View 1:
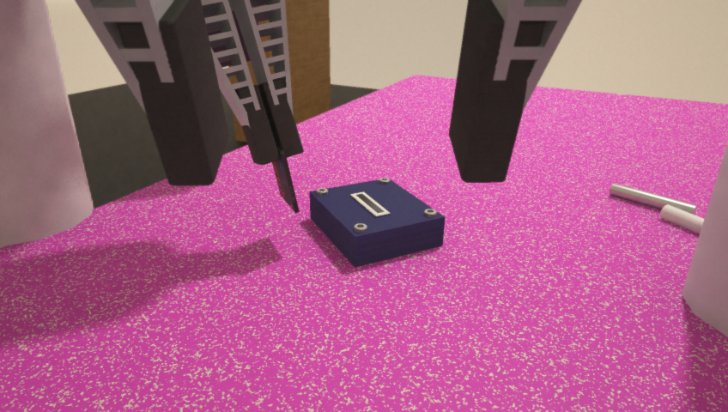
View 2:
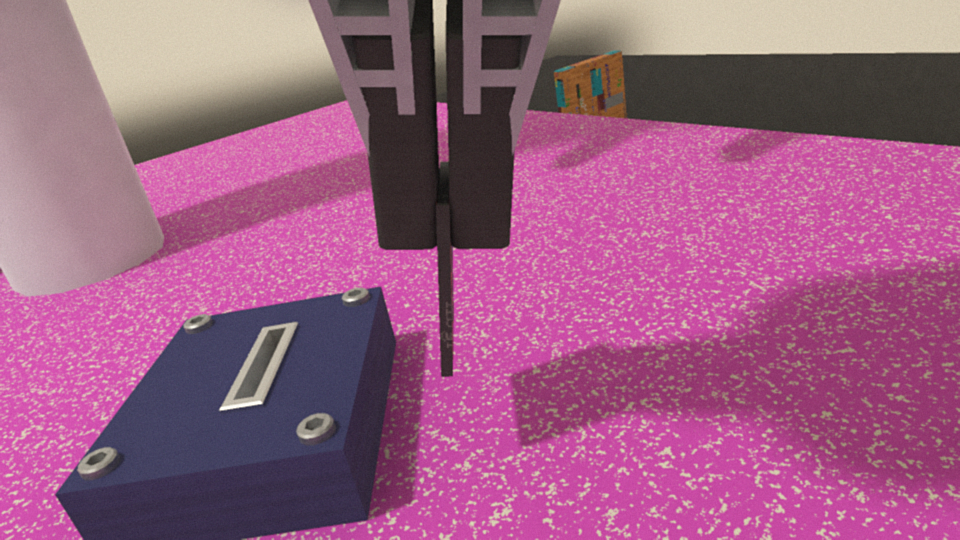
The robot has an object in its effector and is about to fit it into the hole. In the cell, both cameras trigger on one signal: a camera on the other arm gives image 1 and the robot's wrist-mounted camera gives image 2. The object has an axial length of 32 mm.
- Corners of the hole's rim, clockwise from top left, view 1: (355, 194), (362, 193), (384, 211), (377, 213)
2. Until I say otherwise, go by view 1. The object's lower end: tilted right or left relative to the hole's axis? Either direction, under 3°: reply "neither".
Right
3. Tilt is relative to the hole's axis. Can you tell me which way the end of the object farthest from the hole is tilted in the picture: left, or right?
Left
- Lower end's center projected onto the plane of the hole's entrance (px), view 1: (289, 209)
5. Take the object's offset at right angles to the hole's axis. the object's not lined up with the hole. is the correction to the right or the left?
to the right
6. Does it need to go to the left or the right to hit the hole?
right
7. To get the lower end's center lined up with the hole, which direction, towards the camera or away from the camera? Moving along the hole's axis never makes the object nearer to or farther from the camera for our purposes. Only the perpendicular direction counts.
Away
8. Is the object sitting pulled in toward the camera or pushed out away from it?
Pulled in toward the camera, 6.4 mm.
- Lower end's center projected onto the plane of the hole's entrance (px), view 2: (451, 355)
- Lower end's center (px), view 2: (448, 341)
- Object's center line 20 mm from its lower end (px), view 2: (445, 245)
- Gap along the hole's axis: 3.3 mm
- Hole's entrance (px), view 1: (369, 202)
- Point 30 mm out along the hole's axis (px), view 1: (370, 148)
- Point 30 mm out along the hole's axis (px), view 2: (211, 231)
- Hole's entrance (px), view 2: (261, 360)
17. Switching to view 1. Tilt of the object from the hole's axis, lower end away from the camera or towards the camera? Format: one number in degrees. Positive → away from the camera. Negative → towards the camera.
4
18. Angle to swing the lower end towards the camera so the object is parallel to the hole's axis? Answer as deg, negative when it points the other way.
4
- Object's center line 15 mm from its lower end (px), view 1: (283, 177)
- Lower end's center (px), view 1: (289, 203)
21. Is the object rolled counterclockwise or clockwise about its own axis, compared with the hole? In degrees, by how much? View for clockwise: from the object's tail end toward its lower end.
0°
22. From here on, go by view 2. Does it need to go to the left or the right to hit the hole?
left
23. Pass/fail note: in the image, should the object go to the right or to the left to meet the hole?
To the left
